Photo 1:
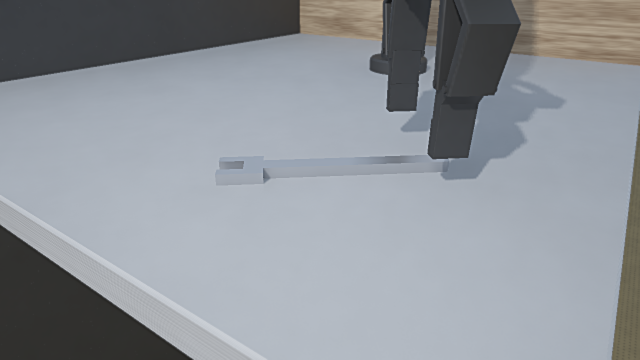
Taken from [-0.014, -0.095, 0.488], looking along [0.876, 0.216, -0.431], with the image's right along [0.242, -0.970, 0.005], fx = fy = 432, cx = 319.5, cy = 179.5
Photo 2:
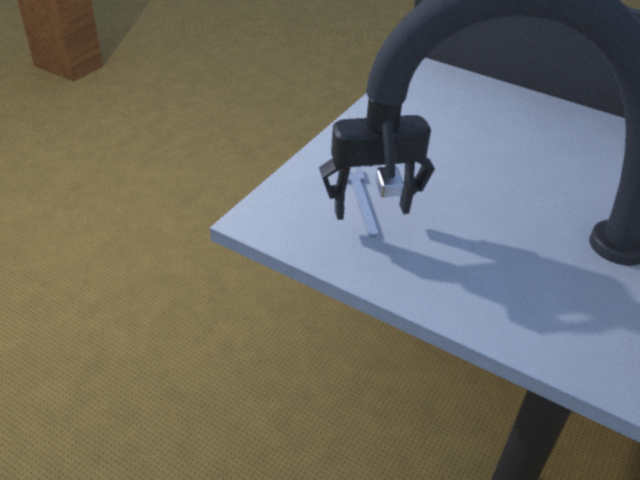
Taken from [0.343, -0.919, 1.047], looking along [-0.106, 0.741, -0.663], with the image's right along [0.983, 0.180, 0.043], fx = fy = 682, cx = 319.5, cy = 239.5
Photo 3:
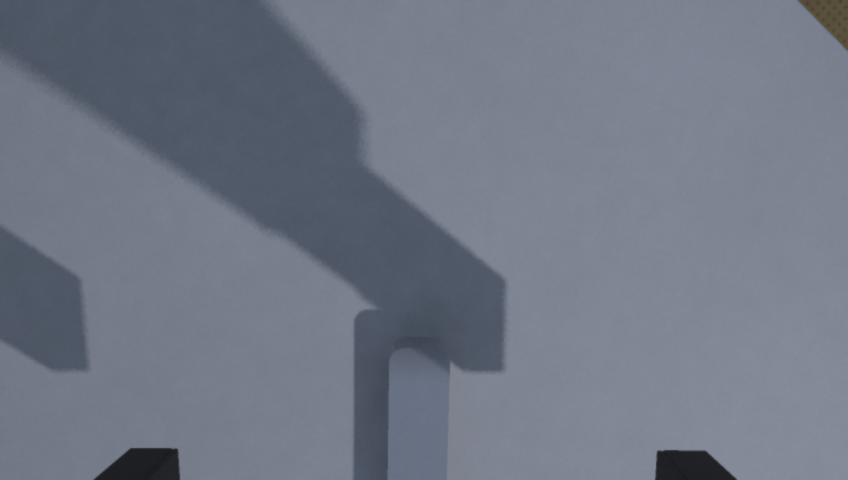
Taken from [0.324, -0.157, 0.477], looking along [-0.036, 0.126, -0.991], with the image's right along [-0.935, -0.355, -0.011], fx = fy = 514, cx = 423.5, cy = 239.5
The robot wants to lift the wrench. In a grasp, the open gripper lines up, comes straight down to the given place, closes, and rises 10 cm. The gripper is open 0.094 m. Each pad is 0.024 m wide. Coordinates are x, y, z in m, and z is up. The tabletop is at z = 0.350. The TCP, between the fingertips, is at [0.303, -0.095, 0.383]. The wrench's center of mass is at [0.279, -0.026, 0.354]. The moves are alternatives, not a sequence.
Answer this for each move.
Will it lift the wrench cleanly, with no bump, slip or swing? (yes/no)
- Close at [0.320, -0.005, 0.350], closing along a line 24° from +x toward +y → no
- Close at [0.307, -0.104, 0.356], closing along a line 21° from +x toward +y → yes
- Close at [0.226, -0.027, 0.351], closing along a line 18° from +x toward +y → no
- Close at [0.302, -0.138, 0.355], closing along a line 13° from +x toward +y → no
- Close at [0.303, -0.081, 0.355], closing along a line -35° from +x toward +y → yes
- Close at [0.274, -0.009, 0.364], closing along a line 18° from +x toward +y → no
